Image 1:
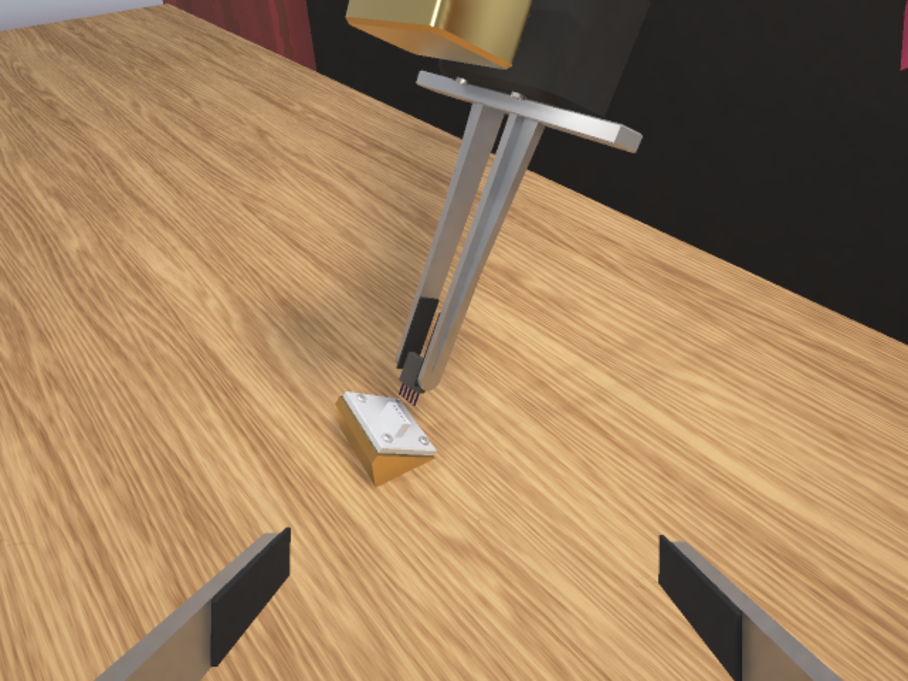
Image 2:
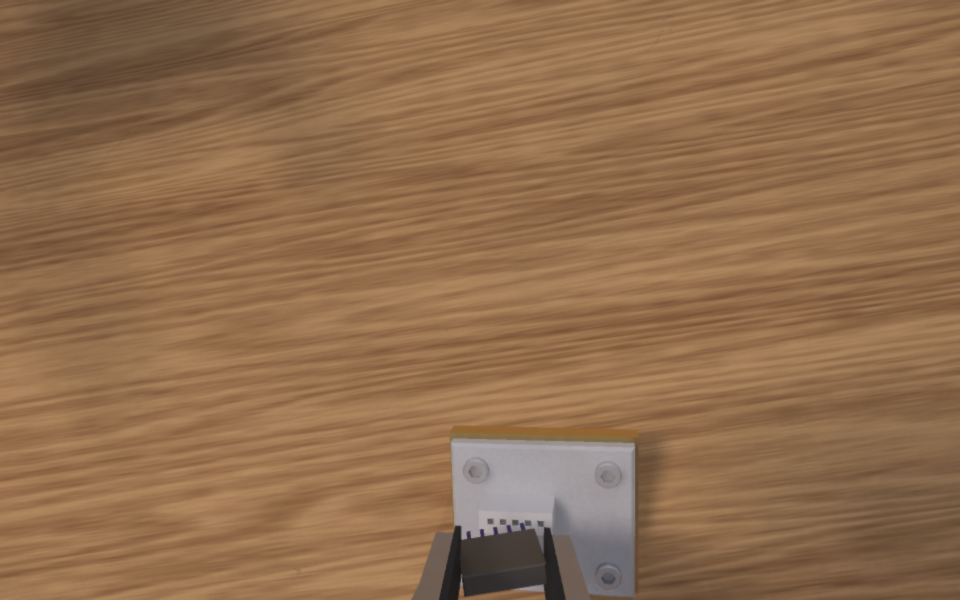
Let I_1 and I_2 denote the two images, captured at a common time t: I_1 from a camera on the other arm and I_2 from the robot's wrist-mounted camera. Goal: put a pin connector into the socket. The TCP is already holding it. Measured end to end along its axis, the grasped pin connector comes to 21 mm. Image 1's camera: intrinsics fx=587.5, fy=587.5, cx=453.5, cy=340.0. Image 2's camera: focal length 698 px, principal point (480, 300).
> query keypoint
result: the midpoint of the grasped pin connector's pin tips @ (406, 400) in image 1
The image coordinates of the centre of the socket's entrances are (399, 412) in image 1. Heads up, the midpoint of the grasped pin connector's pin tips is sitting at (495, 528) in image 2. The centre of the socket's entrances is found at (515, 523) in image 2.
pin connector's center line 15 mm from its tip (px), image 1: (417, 369)
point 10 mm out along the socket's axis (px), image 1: (410, 395)
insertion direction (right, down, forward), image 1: [-0.52, 0.80, 0.30]
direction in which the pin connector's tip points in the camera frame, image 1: [-0.34, 0.92, 0.21]
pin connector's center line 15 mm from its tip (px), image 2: (502, 564)
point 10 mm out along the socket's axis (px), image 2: (509, 548)
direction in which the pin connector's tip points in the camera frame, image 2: [-0.06, -0.07, 1.00]
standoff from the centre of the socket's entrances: 9.4 mm
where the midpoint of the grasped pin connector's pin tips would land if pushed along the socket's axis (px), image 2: (501, 506)
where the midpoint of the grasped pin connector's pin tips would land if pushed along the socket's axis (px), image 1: (396, 416)
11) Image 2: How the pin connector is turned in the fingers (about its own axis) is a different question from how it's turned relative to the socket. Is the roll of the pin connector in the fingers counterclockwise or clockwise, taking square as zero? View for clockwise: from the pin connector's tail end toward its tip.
counterclockwise
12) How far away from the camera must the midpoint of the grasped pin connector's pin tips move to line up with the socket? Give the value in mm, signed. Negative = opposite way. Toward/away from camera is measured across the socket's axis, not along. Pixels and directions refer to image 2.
2.6
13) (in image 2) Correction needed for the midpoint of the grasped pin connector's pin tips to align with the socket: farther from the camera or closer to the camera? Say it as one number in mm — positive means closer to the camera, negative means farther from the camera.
-2.6
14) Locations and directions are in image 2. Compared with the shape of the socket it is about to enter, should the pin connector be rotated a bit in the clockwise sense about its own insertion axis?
Yes
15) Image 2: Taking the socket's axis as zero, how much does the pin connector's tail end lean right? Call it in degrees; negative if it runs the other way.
11
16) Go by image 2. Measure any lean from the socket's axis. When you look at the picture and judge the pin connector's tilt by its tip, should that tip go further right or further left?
The tip should go further right.
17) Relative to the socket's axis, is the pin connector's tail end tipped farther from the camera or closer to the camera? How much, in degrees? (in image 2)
8° closer
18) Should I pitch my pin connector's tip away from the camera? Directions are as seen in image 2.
No.
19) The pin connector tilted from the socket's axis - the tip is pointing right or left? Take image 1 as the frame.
right
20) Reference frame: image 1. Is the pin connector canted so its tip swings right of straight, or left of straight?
Right
